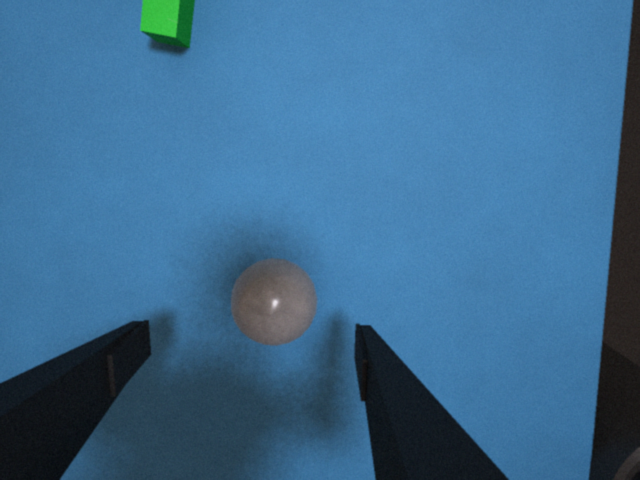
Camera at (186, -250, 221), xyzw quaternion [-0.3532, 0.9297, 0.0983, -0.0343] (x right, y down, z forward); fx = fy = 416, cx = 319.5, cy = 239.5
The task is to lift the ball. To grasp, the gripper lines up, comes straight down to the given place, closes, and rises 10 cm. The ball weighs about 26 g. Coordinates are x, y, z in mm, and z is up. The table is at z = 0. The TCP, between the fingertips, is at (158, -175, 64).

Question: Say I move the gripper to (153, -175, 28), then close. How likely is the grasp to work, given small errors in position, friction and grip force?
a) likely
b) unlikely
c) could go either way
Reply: c
